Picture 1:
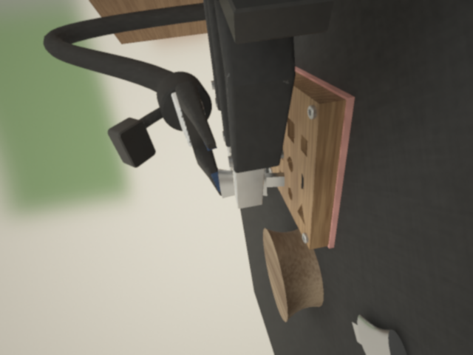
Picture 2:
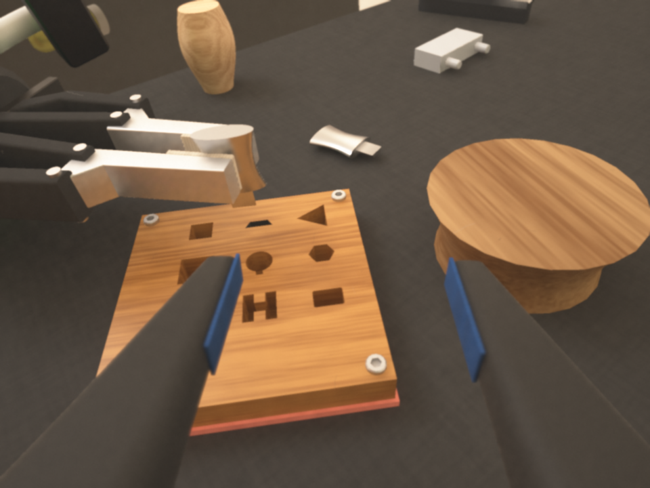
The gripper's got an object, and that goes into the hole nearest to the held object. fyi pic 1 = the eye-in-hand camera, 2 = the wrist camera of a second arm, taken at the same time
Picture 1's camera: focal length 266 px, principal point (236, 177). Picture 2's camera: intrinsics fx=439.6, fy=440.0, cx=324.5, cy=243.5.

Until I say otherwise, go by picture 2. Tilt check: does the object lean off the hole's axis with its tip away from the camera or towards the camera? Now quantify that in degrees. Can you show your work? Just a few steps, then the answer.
If it were straight, the object would be seen about 52° from end-on
It's seen about 42° from end-on
Its tail end leans 52 - 42 = 10° towards the camera, so its tip points away from the camera
Final answer: Away, 10 degrees
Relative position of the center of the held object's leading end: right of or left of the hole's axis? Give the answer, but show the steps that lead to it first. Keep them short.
Tip at (244, 204), hole at (258, 223)
Gap along the axis ≈ 11.6 mm
Pushed straight in, it lands at (249, 224)
Its miss has a component of 8.9 px left
Scale that way ≈ 2.29 px/mm
Offset = 8.9 / 2.29 = 3.9 mm
Final answer: Left
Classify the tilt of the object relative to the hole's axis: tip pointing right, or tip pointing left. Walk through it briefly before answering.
Tip at (244, 204)
30 mm back along its center line: (227, 151)
If it were straight, that would be at (228, 142)
The difference has a component of 2.9 px left
At about 2.73 px/mm, that's 2.9 / 2.73 = 1.1 mm
Its tail end leans asin(1.1 / 30) = 2° that way, so its tip points right
Final answer: Right
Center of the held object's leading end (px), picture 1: (284, 180)
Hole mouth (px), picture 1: (302, 182)
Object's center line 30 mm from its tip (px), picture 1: (235, 183)
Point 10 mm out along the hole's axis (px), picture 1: (286, 185)
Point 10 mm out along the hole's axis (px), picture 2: (254, 206)
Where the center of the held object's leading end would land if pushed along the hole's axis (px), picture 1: (302, 177)
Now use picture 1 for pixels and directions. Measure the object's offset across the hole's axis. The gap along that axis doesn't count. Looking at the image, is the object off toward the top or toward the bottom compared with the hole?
It's off toward the top of the image.
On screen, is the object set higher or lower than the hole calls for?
higher
